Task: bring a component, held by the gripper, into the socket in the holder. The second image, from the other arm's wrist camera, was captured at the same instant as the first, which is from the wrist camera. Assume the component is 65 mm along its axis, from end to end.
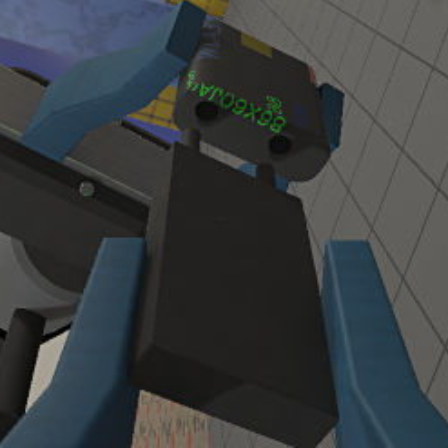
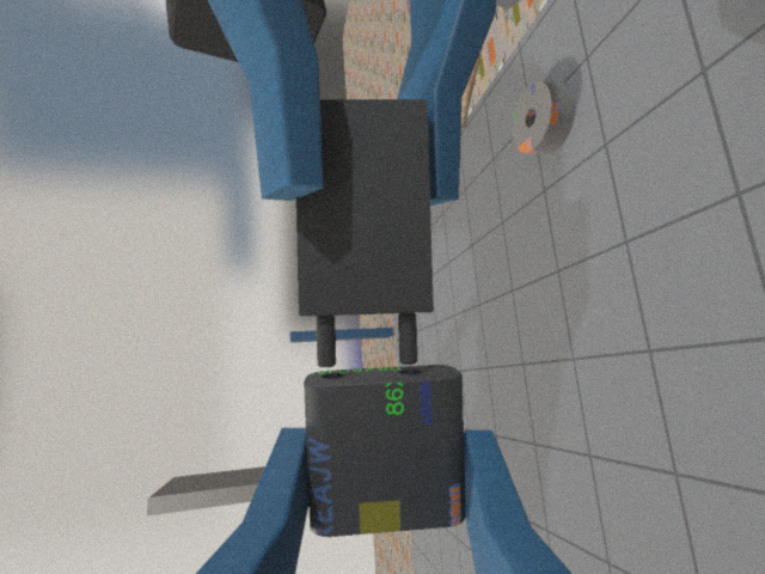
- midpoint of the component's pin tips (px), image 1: (228, 152)
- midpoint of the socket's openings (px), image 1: (243, 128)
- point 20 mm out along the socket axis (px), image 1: (243, 181)
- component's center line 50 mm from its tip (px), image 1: (233, 320)
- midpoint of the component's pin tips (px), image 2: (367, 365)
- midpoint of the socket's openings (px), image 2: (371, 373)
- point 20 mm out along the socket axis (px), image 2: (368, 297)
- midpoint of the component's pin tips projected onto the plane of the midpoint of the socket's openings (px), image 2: (368, 379)
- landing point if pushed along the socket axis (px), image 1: (228, 143)
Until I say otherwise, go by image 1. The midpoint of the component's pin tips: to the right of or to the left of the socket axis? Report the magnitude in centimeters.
left, 0.36 cm
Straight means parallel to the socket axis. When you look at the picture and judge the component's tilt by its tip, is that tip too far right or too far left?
The tip is too far left.
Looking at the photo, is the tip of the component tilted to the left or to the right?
To the left.
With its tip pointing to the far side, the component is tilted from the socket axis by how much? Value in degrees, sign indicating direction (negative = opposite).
3.0
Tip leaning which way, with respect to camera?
Away from the camera.
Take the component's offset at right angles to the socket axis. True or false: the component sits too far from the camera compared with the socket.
True
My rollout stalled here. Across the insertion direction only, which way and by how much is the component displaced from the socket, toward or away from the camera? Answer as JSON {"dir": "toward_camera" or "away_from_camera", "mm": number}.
{"dir": "away_from_camera", "mm": 4.6}
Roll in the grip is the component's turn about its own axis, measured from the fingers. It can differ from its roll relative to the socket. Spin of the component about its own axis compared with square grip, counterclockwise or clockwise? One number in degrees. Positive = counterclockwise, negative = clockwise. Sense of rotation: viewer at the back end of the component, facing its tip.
-29.2
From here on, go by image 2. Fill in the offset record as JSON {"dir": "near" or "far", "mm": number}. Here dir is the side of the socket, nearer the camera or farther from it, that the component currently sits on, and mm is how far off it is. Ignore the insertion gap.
{"dir": "near", "mm": 5.8}
